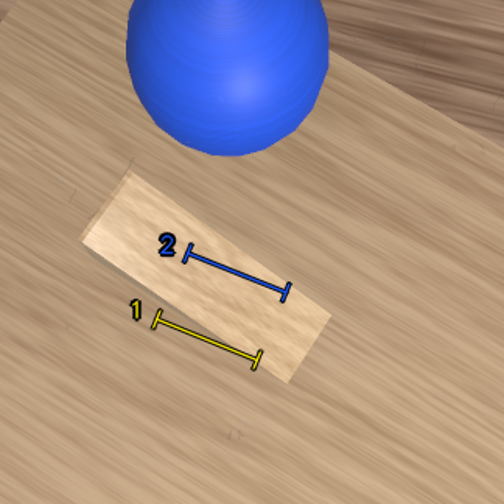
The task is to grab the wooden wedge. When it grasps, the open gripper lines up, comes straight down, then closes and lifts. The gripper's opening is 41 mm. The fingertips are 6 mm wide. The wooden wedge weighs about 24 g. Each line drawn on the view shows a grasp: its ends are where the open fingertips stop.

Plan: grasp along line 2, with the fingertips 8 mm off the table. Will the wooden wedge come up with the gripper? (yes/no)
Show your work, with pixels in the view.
Open fingertips: [187, 253] and [285, 292]
Way in: a finger hits the wooden wedge at [170, 229].
Answer: no
